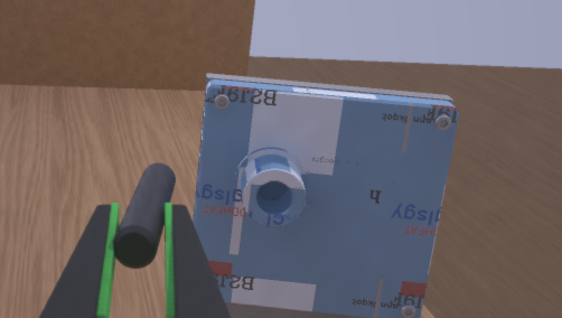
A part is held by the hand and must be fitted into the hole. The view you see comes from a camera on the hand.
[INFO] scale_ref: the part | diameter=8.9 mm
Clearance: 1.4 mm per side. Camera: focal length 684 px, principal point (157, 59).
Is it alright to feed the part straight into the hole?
No. Swing the part's back end 7 degrees further from the camera, pivoting on its tip. Shift the part 33.3 mm to the right and 27.1 mm further from the camera. Then slide it straight in.
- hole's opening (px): (274, 198)
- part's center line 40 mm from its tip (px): (139, 234)
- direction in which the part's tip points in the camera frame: [0.10, -0.12, 0.99]
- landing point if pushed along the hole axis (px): (168, 125)
